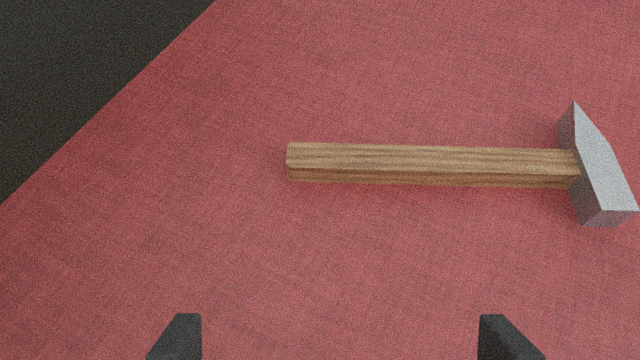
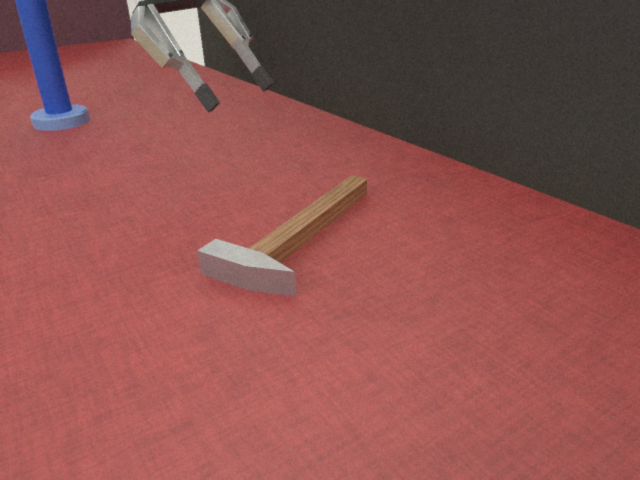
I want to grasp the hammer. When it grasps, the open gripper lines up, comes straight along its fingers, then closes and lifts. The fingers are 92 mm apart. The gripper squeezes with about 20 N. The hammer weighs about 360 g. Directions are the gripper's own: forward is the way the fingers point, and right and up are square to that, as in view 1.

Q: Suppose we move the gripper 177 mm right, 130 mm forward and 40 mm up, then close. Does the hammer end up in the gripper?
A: Yes

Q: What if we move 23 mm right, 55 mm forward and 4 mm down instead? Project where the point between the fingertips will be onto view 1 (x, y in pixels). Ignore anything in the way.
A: (381, 283)

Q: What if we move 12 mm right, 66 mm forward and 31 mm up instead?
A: (356, 206)

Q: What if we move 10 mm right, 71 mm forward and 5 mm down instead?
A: (351, 272)
